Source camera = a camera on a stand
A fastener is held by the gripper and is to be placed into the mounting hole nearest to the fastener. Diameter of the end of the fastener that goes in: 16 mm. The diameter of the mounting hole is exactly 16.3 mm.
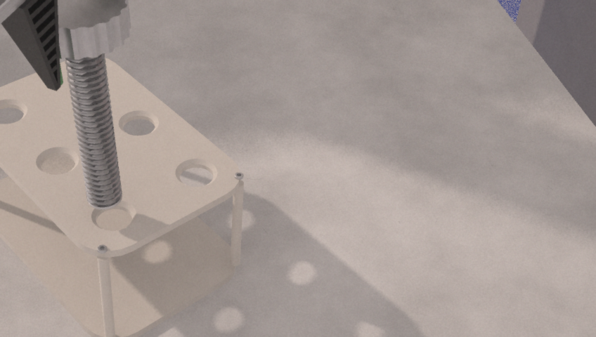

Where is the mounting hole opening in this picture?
(113, 215)
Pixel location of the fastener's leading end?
(104, 199)
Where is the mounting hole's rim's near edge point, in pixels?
(115, 227)
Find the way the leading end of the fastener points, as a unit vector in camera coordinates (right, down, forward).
[-0.02, 0.77, 0.64]
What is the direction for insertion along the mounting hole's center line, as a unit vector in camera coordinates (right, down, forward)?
[-0.07, 0.74, 0.67]
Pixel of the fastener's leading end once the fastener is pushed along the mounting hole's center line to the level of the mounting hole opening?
(106, 213)
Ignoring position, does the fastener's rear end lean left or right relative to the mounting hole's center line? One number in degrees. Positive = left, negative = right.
2.5
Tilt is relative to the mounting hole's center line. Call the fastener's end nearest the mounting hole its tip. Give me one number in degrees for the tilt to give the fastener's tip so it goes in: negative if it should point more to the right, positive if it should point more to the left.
+2.5°
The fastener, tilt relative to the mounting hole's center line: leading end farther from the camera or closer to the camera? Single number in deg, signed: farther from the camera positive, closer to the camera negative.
-2.8
